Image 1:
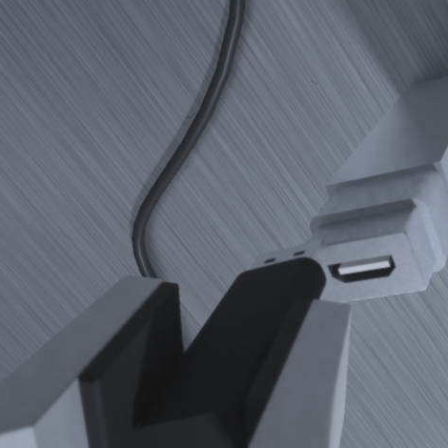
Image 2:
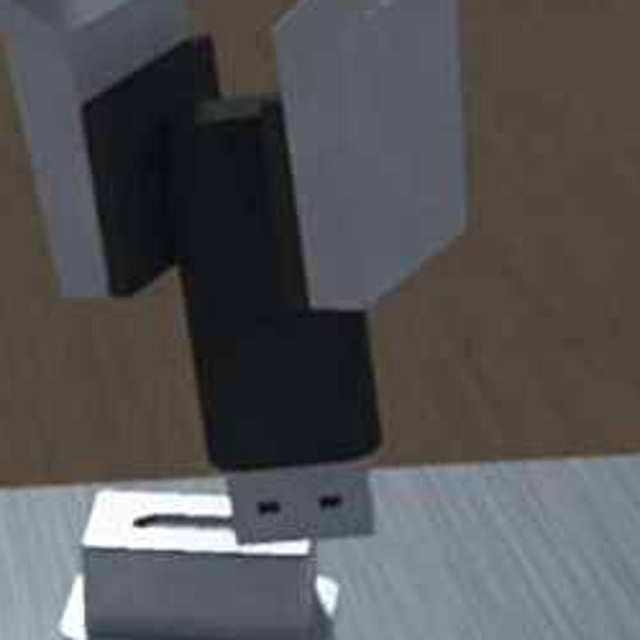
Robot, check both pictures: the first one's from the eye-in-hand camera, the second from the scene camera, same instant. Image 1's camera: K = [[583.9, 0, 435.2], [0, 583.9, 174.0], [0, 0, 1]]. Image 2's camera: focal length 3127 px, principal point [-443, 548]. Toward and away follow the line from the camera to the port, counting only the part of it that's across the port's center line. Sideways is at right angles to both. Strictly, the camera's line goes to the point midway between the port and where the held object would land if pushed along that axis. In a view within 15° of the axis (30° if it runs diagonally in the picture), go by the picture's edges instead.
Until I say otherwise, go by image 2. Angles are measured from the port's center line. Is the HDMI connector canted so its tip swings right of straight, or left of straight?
Right
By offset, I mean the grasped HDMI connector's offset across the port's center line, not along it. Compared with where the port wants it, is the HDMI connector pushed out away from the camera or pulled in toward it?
Pulled in
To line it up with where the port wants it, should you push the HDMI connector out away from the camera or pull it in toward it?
Push out
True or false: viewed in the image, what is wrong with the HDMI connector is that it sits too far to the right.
True
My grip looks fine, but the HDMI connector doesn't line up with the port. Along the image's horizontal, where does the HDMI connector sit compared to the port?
To the right of it.
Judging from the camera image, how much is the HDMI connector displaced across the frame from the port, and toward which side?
10.8 mm toward the right
